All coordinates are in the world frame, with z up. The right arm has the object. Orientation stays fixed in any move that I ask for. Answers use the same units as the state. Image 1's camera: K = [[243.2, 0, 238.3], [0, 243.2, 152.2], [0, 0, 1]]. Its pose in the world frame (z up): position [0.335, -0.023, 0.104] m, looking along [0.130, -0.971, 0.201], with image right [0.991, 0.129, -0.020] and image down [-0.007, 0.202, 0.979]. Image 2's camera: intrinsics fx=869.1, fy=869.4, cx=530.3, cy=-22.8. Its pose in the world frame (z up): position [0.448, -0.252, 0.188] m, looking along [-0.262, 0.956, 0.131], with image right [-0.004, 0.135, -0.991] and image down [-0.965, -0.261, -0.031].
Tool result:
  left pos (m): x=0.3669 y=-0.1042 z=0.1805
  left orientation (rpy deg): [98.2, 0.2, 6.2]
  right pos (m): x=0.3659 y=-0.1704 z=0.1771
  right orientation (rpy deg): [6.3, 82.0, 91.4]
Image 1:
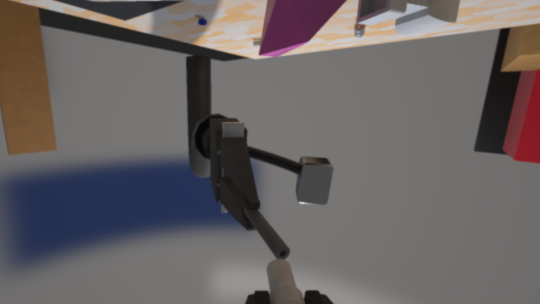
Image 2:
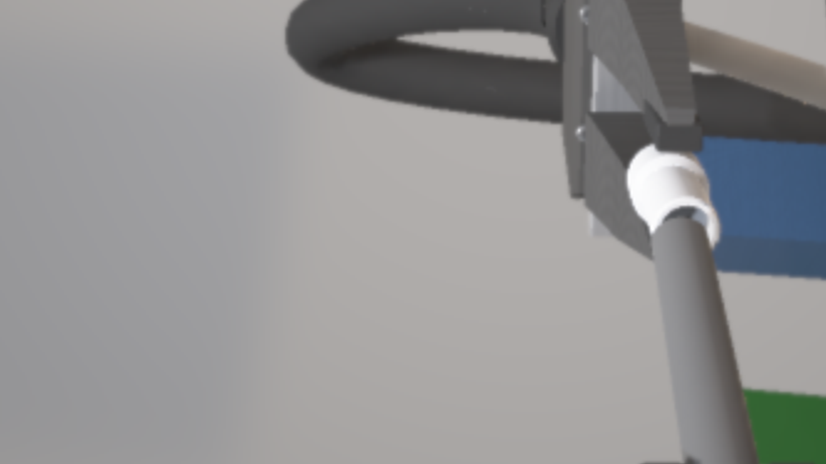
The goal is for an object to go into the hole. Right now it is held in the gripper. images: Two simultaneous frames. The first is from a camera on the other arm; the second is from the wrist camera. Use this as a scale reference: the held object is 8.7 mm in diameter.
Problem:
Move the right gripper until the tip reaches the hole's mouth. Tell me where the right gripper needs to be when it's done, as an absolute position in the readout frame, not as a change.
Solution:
x=0.3595 y=-0.1572 z=0.1753
